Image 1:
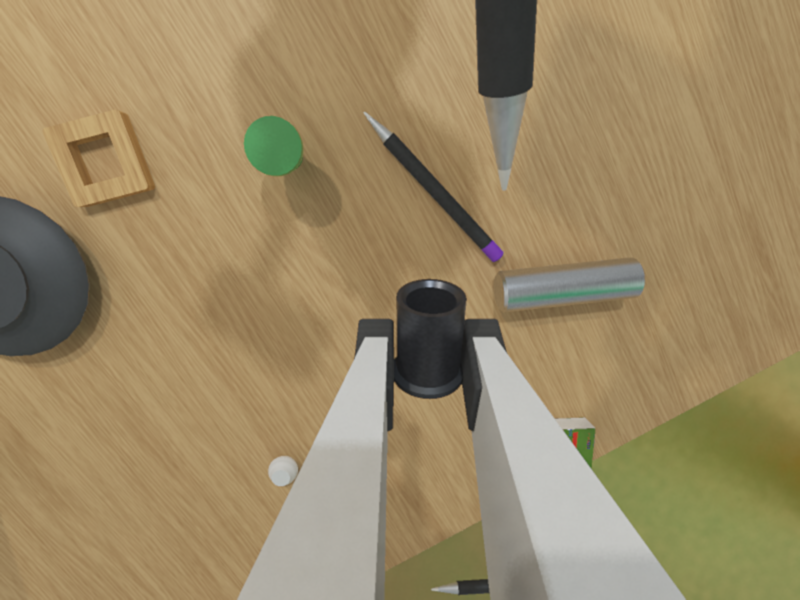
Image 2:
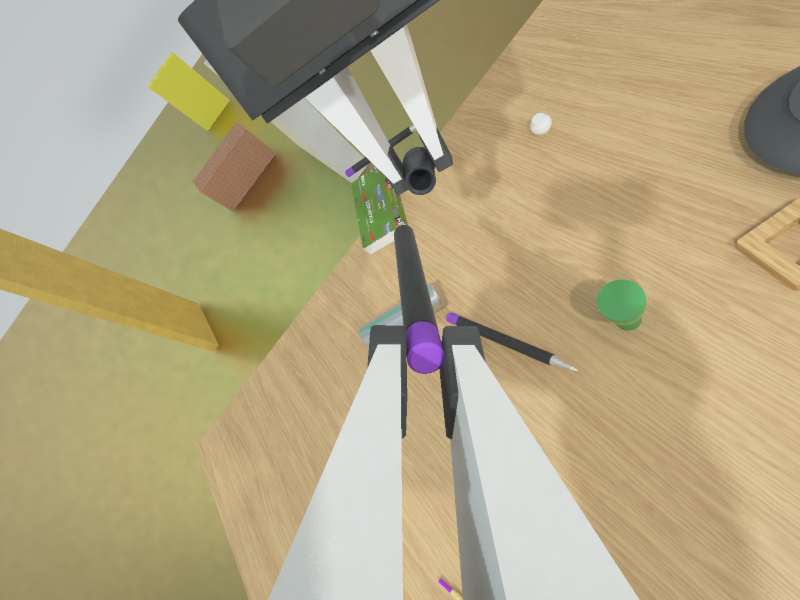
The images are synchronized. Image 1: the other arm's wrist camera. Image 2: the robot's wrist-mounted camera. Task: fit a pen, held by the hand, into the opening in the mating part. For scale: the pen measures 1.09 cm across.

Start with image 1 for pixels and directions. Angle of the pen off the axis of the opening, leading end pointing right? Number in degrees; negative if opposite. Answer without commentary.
+7
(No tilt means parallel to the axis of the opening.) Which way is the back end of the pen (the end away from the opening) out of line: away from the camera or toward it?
Toward it
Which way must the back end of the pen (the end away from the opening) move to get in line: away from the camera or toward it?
Away from the camera
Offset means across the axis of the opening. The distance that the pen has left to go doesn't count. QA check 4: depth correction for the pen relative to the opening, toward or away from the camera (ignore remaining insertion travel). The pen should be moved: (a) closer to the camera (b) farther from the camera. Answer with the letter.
a
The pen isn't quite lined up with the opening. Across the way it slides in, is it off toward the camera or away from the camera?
away
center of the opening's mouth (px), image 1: (431, 296)
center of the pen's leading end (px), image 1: (504, 189)
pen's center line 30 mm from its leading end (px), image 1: (505, 51)
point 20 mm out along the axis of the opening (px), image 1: (434, 227)
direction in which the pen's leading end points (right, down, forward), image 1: [0.16, 0.71, 0.68]
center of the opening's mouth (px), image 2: (420, 181)
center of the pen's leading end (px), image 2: (401, 222)
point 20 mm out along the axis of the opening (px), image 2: (422, 195)
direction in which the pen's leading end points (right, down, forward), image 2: [-0.05, -0.45, 0.89]
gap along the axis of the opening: 27.7 mm
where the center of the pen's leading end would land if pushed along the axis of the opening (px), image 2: (401, 200)
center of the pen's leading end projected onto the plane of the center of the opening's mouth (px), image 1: (490, 286)
